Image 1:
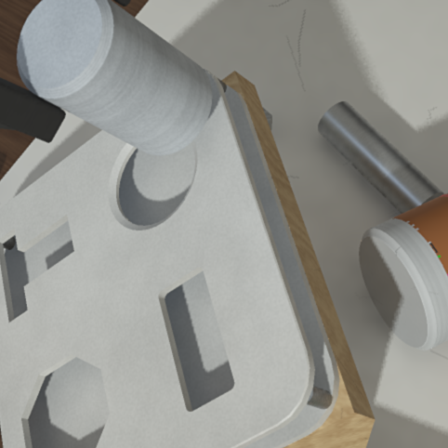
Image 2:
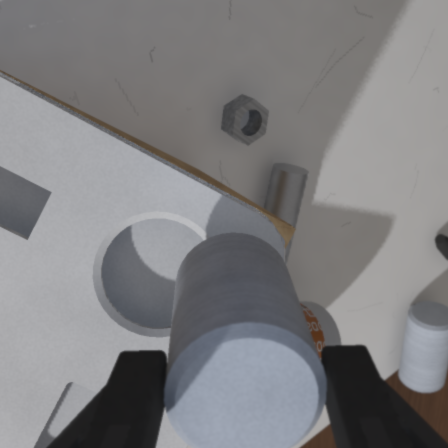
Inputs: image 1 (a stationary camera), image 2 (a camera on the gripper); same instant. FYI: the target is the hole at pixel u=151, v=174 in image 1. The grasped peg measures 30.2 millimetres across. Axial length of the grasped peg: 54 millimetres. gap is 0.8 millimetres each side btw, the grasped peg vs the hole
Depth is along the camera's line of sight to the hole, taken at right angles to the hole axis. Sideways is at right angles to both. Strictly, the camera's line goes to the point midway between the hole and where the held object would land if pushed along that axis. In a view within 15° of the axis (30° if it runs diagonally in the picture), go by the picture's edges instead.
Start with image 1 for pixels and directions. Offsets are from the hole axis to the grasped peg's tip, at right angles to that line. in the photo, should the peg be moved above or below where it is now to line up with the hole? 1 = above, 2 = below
2
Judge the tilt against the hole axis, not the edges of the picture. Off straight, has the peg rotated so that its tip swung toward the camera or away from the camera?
Away from the camera
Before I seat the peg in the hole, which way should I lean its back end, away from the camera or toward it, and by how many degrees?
Away from the camera, by 11 degrees.
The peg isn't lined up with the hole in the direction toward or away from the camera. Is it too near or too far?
Too near
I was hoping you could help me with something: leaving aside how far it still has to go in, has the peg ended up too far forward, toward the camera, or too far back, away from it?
forward
